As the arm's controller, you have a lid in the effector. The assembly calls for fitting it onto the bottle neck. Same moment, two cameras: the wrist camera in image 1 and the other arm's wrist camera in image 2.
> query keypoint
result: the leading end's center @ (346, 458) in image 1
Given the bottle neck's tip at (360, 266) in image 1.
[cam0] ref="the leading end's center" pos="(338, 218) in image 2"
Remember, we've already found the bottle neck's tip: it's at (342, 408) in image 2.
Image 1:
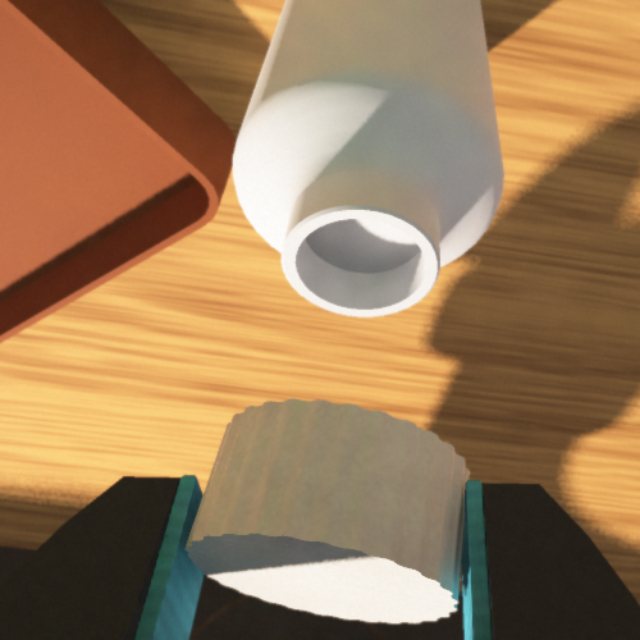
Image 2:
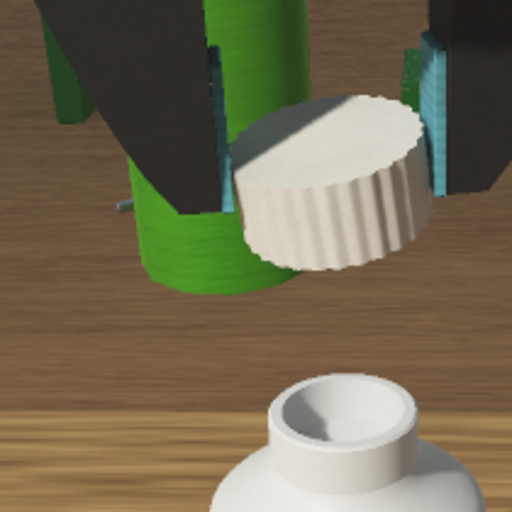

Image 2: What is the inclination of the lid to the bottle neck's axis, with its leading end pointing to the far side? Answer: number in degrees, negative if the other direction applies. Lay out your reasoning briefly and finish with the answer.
If it were straight, the lid would be seen about 68° from end-on
It's seen about 61° from end-on
Its back end leans 68 - 61 = 7° to the near side, so its leading end points to the far side
So: 7

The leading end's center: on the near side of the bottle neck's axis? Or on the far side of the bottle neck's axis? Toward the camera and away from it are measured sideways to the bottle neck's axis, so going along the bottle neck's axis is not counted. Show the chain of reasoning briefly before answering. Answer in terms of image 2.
Image 2: leading end at (338, 218), bottle neck at (342, 408)
Image 1: leading end at (346, 458), bottle neck at (360, 266)
Let g be the gap along the axis, d the offset away from image 2's camera, and s the offset to the right in image 2
s ≈ 0.6 mm
In image 2 it looks 31.6 mm out along the axis: 0.86 g + 0.51 d = 31.6
In image 1 it looks 24.5 mm out along the axis: 0.73 g - 0.69 d - 0.01 s = 24.5
Solving: g = 35.5 mm, d = 2.1 mm
So: far side

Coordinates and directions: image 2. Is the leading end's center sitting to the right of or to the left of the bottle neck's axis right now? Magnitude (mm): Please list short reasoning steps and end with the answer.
Leading end at (338, 218), bottle neck at (342, 408)
Gap along the axis ≈ 35.6 mm
Pushed straight on, it lands at (346, 403)
Its miss has a component of 3.3 px right
Scale that way ≈ 5.56 px/mm
Offset = 3.3 / 5.56 = 0.6 mm
So: 0.6 mm right

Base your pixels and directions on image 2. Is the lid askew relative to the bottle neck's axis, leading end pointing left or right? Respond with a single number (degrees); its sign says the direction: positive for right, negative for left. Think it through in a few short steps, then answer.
Leading end at (338, 218)
10 mm back along its center line: (328, 164)
If it were straight, that would be at (335, 160)
The difference has a component of 7.4 px left
At about 6.2 px/mm, that's 7.4 / 6.2 = 1.2 mm
Its back end leans asin(1.2 / 10) = 7° that way, so its leading end points right
So: 7
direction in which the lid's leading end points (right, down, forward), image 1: [0.15, -0.72, 0.68]
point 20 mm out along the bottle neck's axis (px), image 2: (338, 308)
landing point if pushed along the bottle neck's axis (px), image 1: (364, 259)

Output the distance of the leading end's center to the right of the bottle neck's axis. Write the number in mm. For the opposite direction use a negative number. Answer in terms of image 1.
0.6

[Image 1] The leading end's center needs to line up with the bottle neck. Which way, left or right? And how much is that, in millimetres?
0.6 mm left

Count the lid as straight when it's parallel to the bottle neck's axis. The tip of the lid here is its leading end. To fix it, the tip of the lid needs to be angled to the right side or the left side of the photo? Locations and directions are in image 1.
It needs to be angled to the left side.

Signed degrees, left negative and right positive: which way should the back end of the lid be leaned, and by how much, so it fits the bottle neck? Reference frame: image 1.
+7°
